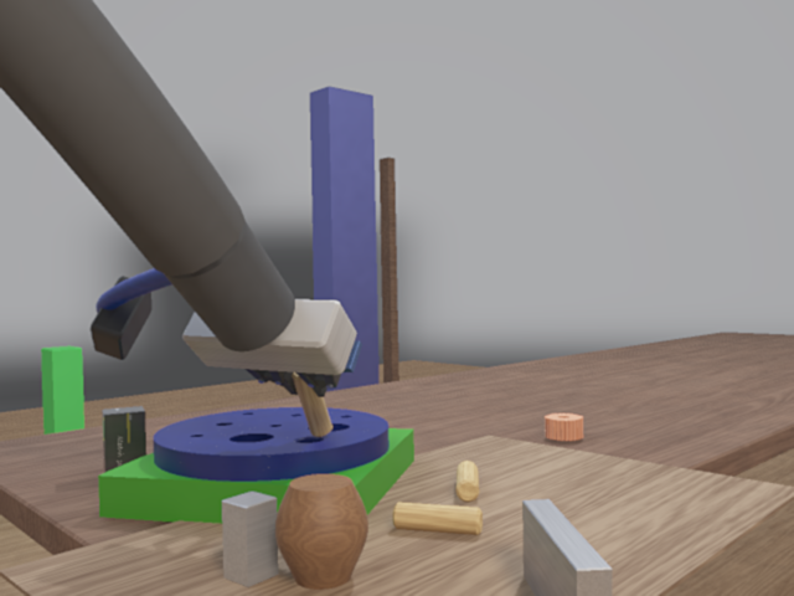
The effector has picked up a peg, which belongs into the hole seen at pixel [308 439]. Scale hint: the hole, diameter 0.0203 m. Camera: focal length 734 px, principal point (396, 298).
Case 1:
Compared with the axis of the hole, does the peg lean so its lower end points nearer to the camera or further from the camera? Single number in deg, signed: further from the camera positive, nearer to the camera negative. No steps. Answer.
+27

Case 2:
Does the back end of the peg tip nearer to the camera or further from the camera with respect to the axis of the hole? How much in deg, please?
27° nearer

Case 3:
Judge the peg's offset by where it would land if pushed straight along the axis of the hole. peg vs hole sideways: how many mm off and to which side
10.1 mm, right

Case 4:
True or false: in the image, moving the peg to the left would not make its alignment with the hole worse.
True

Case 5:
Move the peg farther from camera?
No

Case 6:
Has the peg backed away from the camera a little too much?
Yes

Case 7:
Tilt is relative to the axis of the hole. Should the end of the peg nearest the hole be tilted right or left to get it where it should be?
left

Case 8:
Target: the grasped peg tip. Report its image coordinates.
(321, 431)

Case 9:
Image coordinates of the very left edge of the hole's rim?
(295, 440)

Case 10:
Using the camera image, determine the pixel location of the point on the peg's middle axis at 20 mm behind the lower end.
(315, 411)

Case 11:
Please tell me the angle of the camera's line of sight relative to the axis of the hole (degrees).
78

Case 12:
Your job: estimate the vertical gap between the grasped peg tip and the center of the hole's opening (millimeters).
3.5

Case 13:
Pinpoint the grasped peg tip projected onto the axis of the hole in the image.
(308, 435)

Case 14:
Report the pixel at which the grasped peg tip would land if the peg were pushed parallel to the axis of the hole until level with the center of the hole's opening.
(322, 435)

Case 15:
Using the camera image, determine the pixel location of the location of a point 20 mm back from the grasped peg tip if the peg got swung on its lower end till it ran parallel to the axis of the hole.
(321, 405)
